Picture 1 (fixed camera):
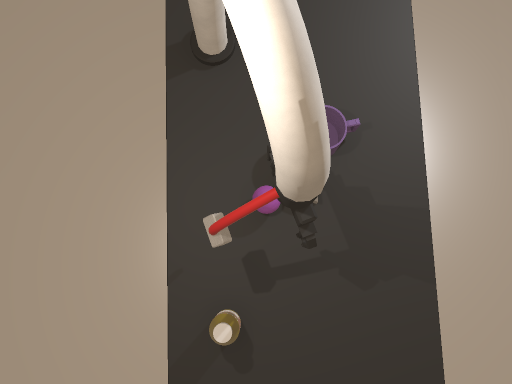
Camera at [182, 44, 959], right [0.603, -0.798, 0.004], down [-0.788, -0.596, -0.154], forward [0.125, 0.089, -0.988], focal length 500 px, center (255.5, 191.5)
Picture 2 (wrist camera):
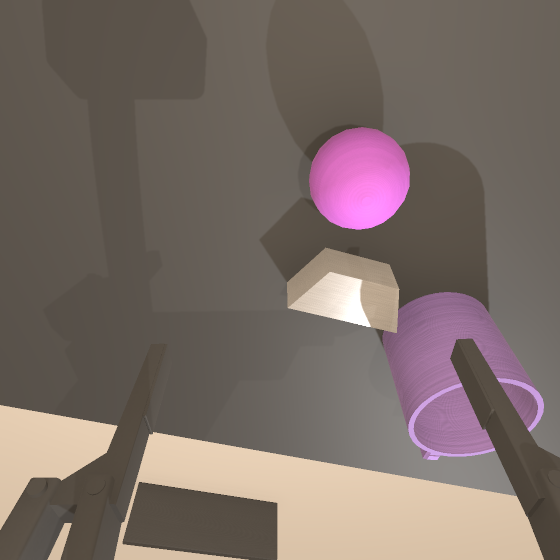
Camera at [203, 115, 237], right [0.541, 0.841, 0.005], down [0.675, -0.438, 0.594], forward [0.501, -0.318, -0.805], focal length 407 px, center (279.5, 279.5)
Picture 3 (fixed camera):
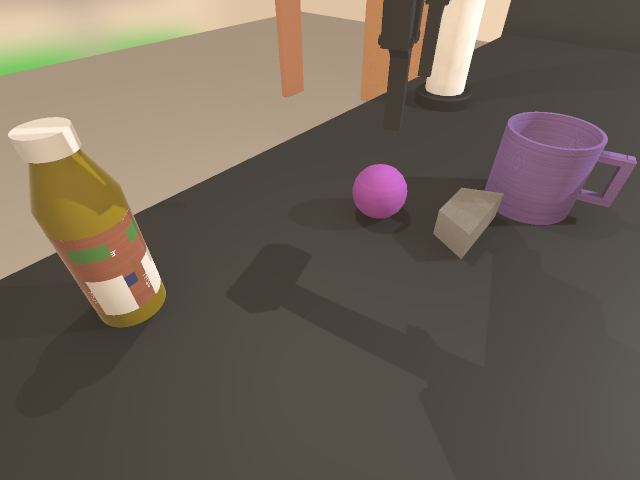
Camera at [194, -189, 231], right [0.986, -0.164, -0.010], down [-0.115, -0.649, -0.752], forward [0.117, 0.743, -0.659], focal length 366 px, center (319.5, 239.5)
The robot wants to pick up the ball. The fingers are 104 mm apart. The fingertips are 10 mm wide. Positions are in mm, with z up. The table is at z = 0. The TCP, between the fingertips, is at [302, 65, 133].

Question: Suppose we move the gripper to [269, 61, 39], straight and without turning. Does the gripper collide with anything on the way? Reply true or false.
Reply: true
